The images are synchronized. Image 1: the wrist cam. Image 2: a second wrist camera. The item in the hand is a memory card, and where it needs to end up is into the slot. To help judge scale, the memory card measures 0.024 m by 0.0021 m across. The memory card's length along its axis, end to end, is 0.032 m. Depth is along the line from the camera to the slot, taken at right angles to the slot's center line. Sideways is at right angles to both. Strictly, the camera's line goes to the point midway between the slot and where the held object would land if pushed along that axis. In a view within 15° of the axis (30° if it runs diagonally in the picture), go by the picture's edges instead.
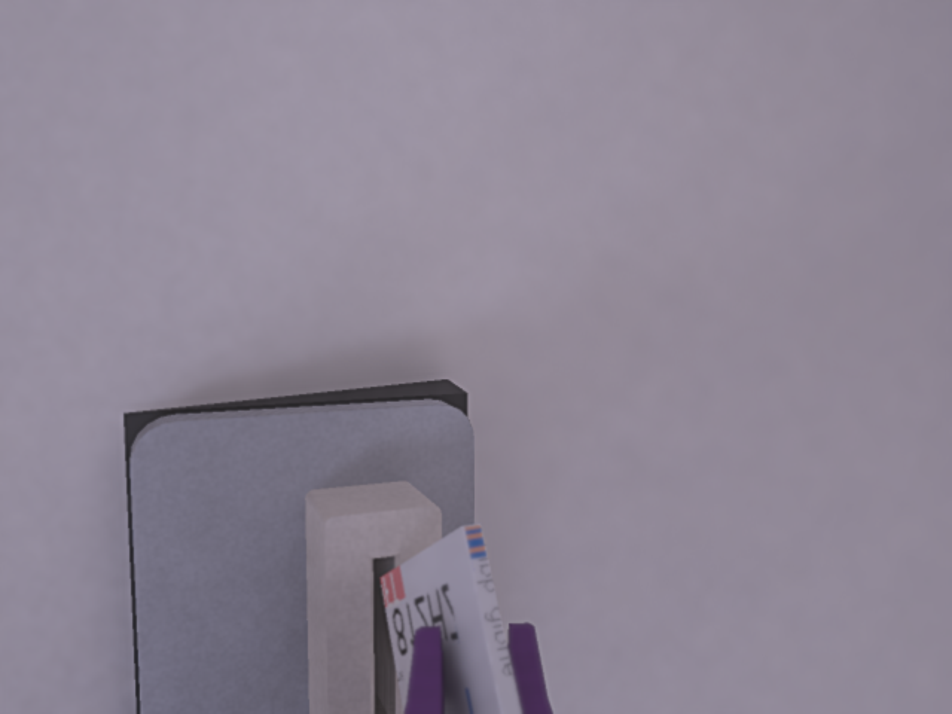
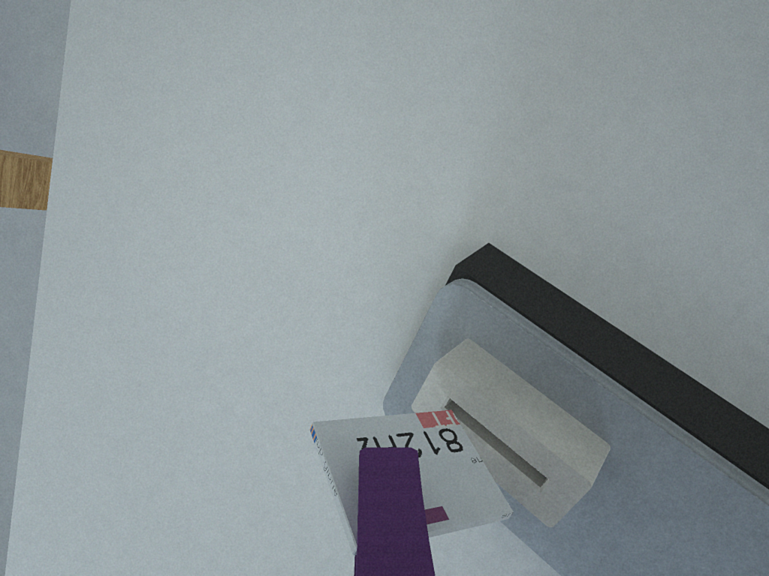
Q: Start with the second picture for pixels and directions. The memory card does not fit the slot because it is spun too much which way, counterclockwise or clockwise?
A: counterclockwise
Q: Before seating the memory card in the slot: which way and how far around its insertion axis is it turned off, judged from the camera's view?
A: counterclockwise 2°
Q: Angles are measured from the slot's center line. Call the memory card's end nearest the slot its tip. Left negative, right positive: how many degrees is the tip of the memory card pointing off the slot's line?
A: 29°
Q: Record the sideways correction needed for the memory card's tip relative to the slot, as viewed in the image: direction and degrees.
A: Left, 29°
